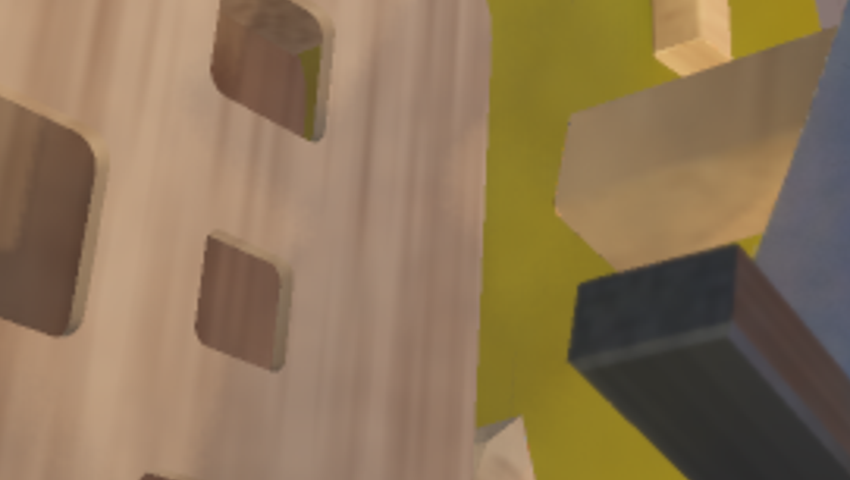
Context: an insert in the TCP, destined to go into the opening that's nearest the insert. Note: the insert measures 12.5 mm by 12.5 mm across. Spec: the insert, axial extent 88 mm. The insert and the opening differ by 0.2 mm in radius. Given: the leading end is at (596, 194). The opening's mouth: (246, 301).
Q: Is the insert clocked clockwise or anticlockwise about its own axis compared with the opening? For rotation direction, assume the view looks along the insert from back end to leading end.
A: clockwise

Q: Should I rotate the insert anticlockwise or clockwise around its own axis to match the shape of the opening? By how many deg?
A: anticlockwise, 13°

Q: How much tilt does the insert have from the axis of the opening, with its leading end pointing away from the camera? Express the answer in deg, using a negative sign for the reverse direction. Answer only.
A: 0

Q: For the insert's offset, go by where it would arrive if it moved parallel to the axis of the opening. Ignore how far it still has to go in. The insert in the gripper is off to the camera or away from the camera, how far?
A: To the camera, 1 mm.

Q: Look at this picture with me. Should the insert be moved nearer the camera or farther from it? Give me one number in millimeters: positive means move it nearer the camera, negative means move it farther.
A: -1 mm
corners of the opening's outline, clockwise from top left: (208, 224), (295, 264), (283, 376), (192, 341)
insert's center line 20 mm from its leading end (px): (775, 137)
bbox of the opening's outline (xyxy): [192, 224, 295, 376]
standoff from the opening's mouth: 45 mm
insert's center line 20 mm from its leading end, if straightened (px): (775, 137)
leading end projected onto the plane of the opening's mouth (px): (240, 305)
